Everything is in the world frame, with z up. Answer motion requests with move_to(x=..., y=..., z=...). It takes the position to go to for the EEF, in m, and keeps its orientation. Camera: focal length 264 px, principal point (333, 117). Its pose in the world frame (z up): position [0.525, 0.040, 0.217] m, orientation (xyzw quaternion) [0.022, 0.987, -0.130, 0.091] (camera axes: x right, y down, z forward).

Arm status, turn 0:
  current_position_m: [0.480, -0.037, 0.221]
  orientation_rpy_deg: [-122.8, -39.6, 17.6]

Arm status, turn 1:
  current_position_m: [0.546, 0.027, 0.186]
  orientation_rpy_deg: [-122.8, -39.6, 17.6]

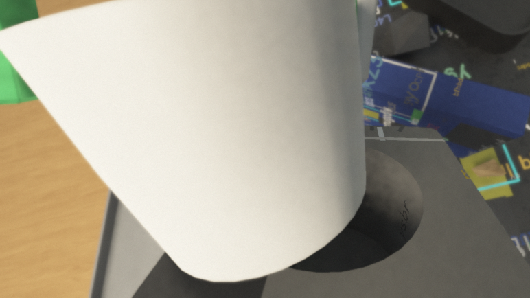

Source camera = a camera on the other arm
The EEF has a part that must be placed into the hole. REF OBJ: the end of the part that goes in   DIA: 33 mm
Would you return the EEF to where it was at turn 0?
move_to(x=0.480, y=-0.037, z=0.221)
